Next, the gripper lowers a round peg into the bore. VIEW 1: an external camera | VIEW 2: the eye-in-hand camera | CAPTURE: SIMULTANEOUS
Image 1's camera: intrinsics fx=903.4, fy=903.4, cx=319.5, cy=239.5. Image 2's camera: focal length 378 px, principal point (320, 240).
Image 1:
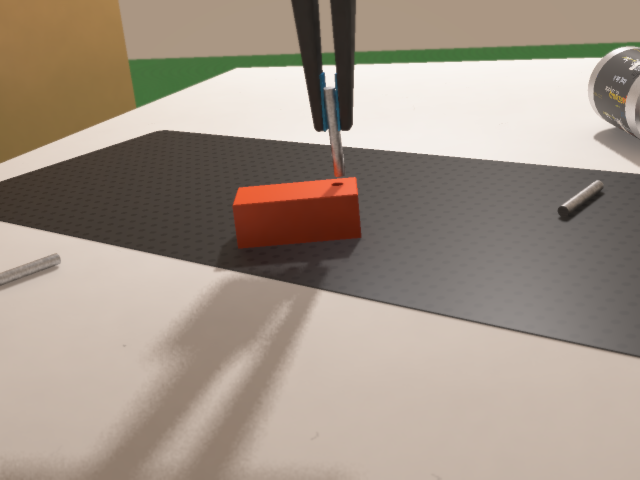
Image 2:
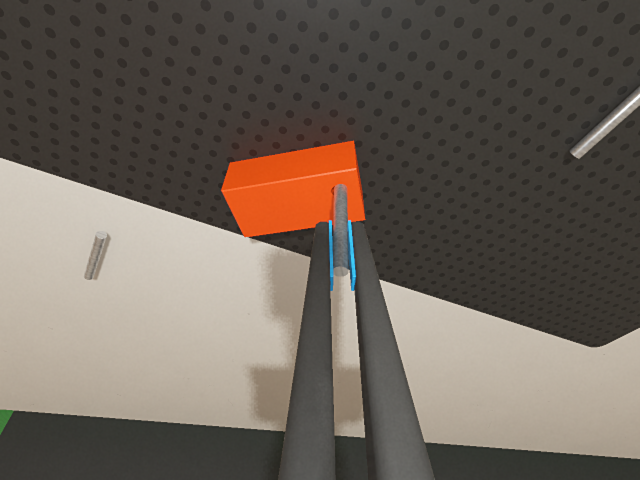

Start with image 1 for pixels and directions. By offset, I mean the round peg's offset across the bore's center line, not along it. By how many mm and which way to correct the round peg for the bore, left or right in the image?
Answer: 2.1 mm left

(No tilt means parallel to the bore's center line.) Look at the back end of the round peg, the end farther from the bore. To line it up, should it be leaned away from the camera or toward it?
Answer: Away

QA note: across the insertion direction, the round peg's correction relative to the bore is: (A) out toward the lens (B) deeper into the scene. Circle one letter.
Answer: A

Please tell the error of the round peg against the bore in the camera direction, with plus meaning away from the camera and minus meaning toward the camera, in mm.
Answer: +4.0 mm

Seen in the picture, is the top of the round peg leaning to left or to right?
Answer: left

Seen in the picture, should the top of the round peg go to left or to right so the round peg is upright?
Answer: right

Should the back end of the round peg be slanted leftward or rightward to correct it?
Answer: It should be slanted rightward.
